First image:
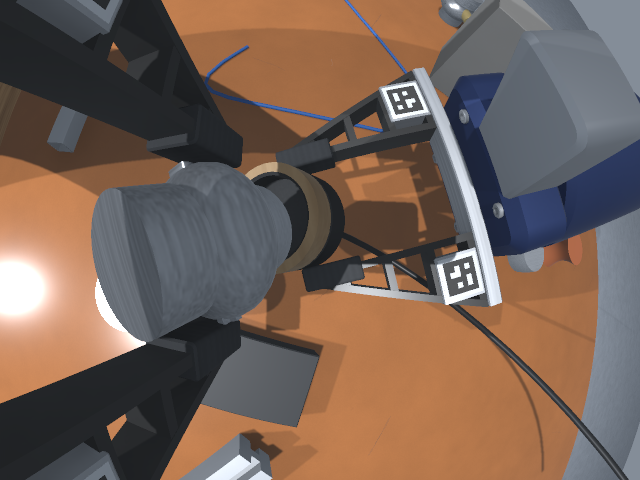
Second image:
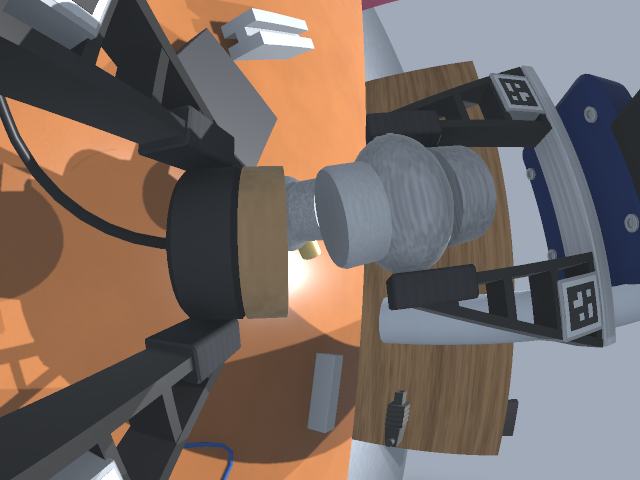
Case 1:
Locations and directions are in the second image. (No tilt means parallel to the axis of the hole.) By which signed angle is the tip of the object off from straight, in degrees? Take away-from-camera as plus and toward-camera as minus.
-3.9°

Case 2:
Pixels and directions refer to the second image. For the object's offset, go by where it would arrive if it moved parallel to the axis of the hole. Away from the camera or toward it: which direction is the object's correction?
Away from the camera.

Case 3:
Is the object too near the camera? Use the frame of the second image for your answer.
Yes

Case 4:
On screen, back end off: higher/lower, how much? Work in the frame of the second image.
Higher, 10.5°

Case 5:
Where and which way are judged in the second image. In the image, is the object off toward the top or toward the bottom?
Top

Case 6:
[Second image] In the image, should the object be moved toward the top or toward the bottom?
Bottom
